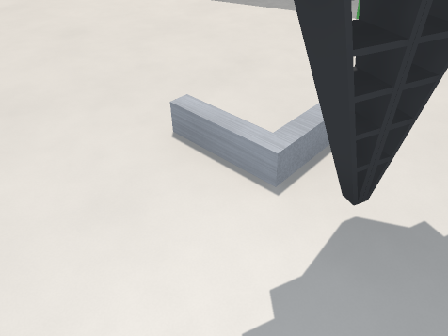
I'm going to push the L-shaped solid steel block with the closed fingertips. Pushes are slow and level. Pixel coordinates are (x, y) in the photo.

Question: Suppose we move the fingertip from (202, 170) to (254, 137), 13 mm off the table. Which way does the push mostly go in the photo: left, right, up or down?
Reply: right

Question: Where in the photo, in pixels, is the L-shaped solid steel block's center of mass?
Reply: (263, 134)

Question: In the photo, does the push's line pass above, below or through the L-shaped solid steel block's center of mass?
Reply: Through it

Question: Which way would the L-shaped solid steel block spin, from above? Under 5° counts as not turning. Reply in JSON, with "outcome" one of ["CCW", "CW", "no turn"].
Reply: {"outcome": "no turn"}
